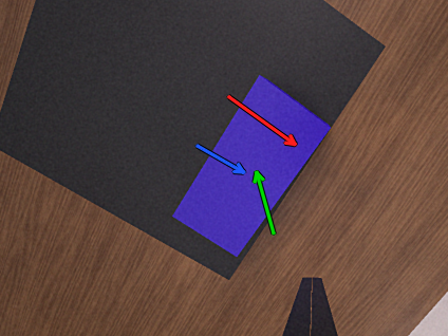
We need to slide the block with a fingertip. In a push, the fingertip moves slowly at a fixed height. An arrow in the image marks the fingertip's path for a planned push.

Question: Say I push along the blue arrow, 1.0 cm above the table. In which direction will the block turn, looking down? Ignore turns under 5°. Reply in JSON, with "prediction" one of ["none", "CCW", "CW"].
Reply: {"prediction": "CCW"}
